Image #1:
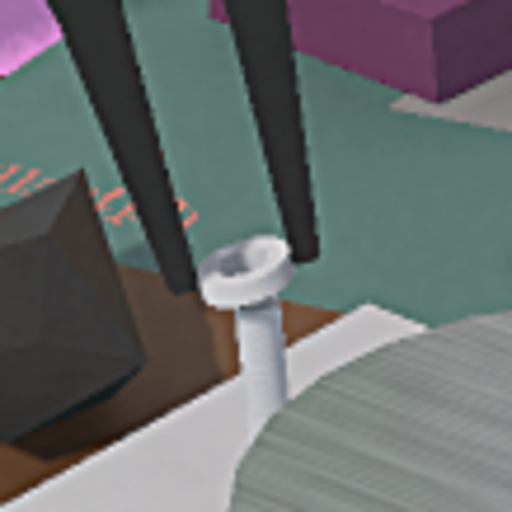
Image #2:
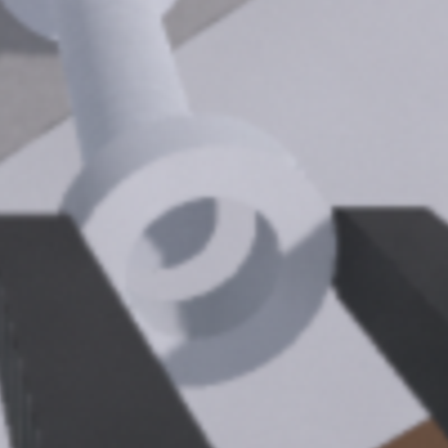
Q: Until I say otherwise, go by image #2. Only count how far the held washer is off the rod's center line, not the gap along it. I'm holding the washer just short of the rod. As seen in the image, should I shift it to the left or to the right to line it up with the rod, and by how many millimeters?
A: To the left, 1.2 mm

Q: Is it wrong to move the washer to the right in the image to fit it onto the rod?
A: Yes

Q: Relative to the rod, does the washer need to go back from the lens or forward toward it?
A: Back from the lens, 0.7 mm.

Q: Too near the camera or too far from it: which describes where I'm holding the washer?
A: Too near the camera.

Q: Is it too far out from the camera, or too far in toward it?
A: Too far in toward the camera, 0.7 mm.

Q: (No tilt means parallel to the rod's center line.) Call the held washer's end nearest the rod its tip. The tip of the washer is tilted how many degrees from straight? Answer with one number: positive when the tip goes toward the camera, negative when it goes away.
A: +5°

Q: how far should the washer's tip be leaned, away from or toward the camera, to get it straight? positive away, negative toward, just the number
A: +5°

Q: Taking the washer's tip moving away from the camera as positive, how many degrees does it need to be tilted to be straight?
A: 5°

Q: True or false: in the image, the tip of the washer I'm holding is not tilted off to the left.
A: False
